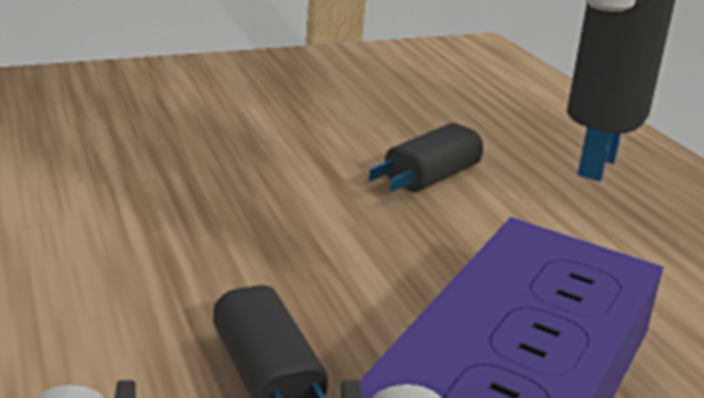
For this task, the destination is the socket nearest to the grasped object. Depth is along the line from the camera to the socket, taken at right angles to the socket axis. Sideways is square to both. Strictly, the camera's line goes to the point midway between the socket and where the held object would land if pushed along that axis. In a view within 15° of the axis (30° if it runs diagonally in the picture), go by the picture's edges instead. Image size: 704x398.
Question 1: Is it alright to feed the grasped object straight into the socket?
No. Move the grasped object 6 mm left and 1 mm away from the camera. Then guide it straight in.
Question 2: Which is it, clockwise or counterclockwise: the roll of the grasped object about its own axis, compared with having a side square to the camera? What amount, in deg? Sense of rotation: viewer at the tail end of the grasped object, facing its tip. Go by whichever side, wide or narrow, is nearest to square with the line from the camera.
Clockwise, 12 degrees
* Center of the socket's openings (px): (539, 339)
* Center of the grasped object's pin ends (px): (596, 169)
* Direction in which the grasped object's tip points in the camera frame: [-0.02, 0.91, 0.42]
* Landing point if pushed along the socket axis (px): (559, 346)
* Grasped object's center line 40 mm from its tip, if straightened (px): (625, 31)
